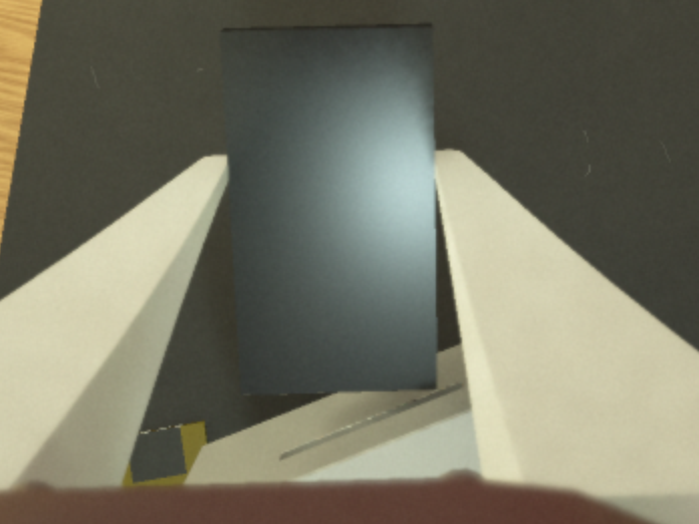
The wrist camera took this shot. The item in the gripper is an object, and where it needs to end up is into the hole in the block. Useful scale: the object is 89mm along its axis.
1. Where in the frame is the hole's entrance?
[371, 420]
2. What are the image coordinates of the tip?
[339, 389]
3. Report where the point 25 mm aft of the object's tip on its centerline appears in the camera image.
[336, 293]
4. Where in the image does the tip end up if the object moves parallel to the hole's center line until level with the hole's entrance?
[356, 435]
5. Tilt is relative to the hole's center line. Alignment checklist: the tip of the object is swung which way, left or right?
left
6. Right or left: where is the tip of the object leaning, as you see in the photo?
left
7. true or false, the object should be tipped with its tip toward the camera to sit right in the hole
true
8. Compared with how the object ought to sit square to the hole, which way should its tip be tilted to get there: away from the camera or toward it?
Toward it
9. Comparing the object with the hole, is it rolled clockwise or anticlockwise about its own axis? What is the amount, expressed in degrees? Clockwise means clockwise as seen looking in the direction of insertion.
clockwise, 1.4°
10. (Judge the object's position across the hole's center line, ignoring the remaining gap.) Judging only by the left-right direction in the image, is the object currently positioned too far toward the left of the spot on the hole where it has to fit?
Yes
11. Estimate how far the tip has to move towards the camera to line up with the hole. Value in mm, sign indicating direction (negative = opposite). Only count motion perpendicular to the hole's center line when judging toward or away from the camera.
-4.4
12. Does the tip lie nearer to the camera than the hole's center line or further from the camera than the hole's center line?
nearer
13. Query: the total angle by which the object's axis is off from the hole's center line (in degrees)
25.3°
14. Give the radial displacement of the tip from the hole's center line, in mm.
6.4 mm
